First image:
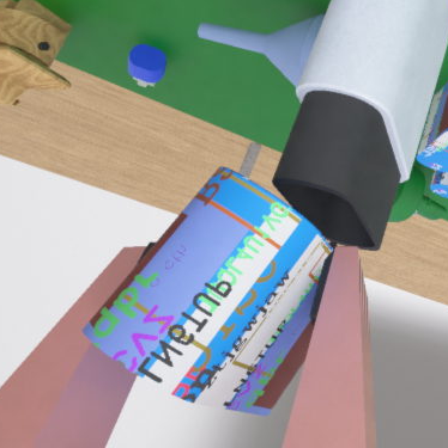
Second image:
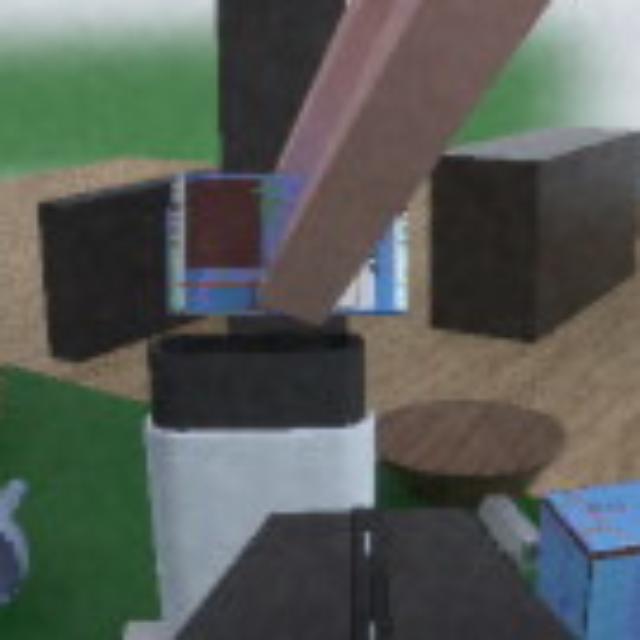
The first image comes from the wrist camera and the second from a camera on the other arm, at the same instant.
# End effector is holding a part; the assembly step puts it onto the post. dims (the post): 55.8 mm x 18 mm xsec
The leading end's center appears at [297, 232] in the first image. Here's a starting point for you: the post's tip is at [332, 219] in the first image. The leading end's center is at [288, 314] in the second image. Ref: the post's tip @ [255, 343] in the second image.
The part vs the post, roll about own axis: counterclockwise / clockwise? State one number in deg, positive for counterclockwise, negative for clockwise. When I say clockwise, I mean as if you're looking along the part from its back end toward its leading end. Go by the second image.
2
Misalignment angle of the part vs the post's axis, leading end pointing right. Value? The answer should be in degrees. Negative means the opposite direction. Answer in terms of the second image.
-2
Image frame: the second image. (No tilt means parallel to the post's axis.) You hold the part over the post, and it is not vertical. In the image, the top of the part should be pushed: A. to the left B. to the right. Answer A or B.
A
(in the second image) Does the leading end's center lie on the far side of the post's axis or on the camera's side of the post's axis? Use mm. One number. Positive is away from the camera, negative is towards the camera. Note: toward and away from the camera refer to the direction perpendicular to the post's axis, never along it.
4.0
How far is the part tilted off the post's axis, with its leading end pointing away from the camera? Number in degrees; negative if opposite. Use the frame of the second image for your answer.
-18
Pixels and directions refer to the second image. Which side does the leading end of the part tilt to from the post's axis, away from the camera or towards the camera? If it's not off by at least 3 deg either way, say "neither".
towards
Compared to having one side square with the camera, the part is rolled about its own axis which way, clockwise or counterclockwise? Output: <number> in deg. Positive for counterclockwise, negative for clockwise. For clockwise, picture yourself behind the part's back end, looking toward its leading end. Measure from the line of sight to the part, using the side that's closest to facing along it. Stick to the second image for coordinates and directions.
2
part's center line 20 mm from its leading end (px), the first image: [237, 311]
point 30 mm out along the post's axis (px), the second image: [251, 228]
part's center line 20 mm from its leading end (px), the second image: [288, 237]
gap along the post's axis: 6.4 mm
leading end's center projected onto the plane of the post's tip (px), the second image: [289, 337]
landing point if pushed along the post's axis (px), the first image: [306, 205]
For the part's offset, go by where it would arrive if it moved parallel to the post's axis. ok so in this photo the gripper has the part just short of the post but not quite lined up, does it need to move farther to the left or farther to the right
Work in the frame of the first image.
farther to the right
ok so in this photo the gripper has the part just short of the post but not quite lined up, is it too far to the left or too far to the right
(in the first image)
too far to the left
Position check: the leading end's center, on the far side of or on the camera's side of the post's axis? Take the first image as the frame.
camera's side
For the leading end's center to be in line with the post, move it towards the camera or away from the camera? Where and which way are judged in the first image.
away
